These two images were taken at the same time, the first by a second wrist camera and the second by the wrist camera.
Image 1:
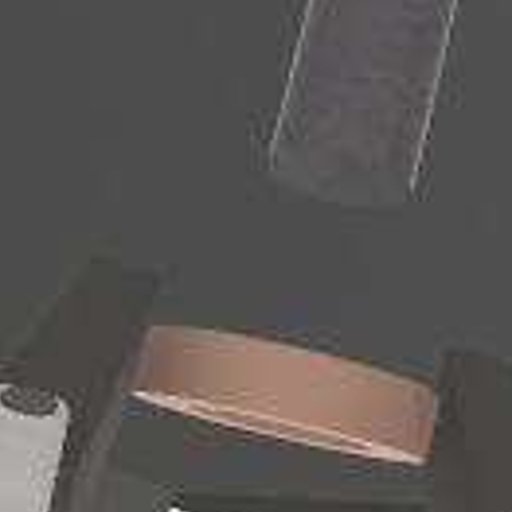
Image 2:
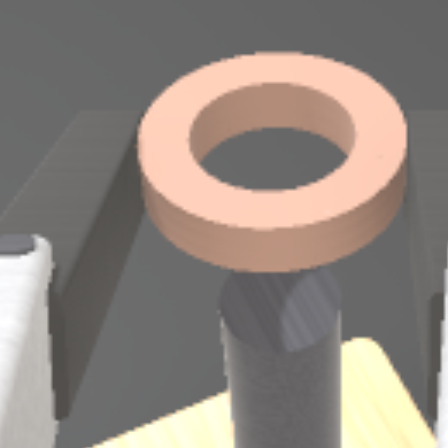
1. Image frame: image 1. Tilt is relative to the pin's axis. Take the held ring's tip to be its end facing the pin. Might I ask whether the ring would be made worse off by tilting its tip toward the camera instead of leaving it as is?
Yes

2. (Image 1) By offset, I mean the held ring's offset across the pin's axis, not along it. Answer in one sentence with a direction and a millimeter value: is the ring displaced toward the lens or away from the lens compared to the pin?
It is displaced 3.7 mm away from the lens.
